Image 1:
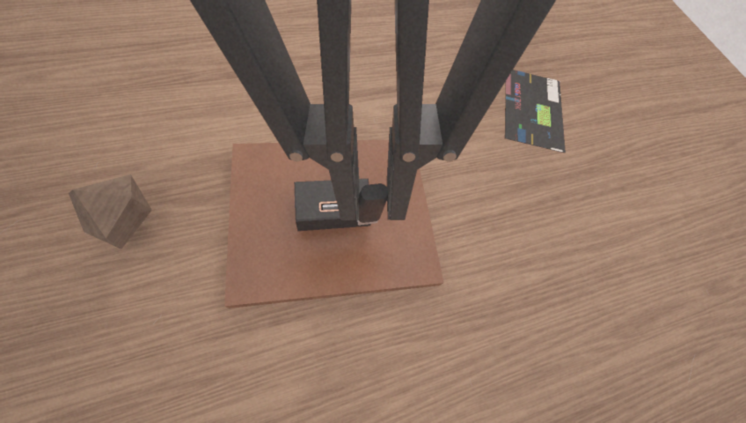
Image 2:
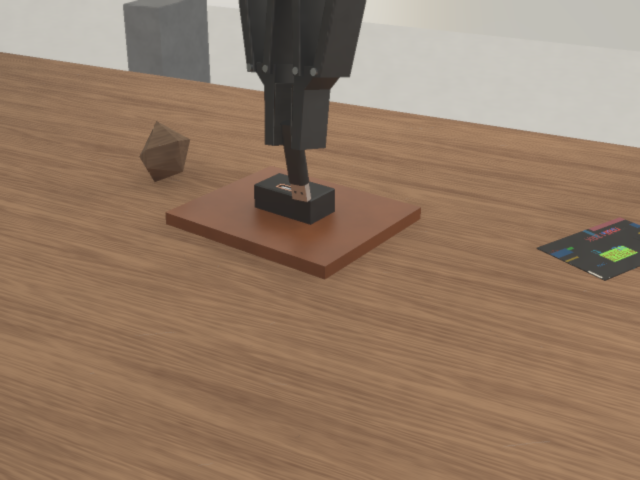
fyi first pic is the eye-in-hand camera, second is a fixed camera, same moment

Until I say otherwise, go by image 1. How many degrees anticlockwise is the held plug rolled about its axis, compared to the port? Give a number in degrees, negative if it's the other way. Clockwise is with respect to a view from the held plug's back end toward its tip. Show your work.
Across its tip, its midline runs from [357, 221] to [376, 219]
Matched to the port, that would run from [357, 221] to [377, 219]
So it's rolled about 1° anticlockwise
Final answer: 1
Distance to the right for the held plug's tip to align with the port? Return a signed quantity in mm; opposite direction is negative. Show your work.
Tip at [367, 220], port at [330, 206]
Gap along the axis ≈ 0.9 mm
Pushed straight in, it lands at [367, 221]
Its miss has a component of 38.3 px to the right
Scale that way ≈ 1.61 px/mm
Offset = 38.3 / 1.61 = 23.8 mm
Final answer: -23.8
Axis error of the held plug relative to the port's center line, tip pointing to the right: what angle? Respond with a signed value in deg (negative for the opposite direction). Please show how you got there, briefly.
Tip at [367, 220]
50 mm back along its center line: [374, 194]
If it were straight, that would be at [379, 180]
The difference has a component of 3.3 px to the left
At about 2.09 px/mm, that's 3.3 / 2.09 = 1.6 mm
Its back end leans asin(1.6 / 50) = 2° that way, so its tip points to the right
Final answer: 2
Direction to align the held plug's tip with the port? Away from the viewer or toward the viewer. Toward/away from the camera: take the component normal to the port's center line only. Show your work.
Image 1: tip at [367, 220], port at [330, 206]
Image 2: tip at [301, 199], port at [286, 187]
Let g be the gap along the axis, d the offset away from image 1's camera, and s the offset to the right in image 1
s ≈ 23.8 mm
In image 1 it looks -8.1 mm out along the axis: 0.43 g + 0.9 d - 0.12 s = -8.1
In image 2 it looks -7.6 mm out along the axis: 0.93 g + 0.23 d - 0.29 s = -7.6
Solving: g = 0.8 mm, d = -6.2 mm
Final answer: Away
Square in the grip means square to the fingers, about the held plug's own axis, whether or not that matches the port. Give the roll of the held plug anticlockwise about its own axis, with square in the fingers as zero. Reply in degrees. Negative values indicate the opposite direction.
8
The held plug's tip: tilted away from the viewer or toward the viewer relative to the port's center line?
Away
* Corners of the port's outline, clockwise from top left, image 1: [320, 203], [340, 202], [341, 209], [320, 210]
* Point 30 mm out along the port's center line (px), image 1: [331, 182]
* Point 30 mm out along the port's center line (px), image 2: [286, 145]
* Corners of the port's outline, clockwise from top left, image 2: [277, 186], [281, 184], [296, 188], [291, 190]
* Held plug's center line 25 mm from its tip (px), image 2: [296, 164]
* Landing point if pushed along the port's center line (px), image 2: [301, 200]
